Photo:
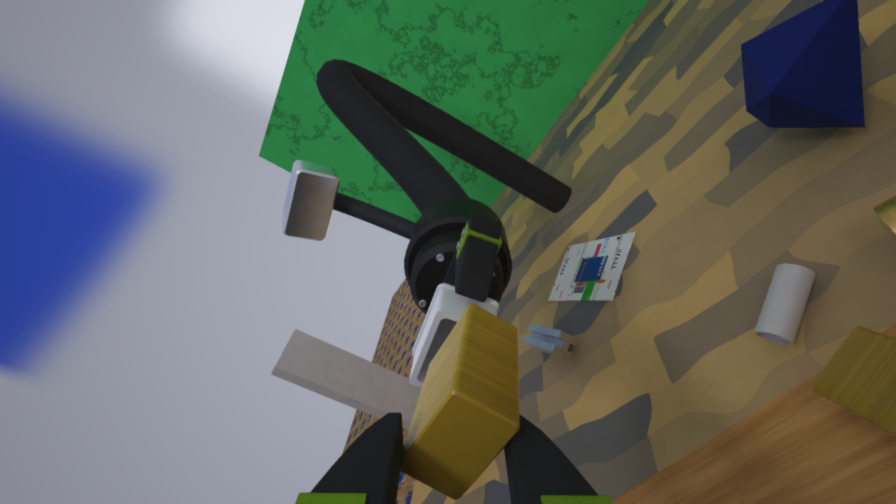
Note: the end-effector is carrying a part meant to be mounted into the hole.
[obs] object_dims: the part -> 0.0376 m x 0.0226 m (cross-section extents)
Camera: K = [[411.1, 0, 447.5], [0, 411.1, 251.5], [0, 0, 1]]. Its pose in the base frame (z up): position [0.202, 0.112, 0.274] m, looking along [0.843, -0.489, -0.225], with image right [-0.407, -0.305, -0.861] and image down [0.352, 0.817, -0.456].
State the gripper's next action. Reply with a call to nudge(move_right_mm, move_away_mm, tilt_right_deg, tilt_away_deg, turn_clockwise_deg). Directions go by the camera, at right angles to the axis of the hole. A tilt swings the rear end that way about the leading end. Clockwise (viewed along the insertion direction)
nudge(-8.5, 18.6, 6, 2, -9)
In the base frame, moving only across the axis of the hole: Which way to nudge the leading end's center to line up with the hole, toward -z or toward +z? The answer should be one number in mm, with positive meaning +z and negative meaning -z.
-2
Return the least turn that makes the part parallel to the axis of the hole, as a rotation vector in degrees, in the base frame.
[-5, -4, 1]
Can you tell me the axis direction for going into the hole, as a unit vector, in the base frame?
[0.61, -0.79, -0.07]
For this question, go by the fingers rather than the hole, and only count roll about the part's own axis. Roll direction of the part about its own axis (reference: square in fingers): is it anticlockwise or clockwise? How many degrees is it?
29° clockwise
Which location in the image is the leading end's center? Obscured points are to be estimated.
x=472, y=348
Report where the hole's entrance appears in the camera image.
x=452, y=357
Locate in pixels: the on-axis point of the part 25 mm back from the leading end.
x=465, y=387
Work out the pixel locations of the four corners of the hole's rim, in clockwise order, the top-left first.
x=441, y=316, x=491, y=333, x=462, y=395, x=415, y=380
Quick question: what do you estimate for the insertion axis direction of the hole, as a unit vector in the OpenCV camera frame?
[0.05, -0.39, 0.92]
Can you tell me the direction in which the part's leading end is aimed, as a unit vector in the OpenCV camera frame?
[0.15, -0.36, 0.92]
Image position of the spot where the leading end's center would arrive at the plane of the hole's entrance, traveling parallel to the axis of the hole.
x=471, y=325
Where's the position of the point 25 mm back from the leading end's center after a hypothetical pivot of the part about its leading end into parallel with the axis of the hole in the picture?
x=472, y=390
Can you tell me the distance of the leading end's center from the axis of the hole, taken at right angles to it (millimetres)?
20
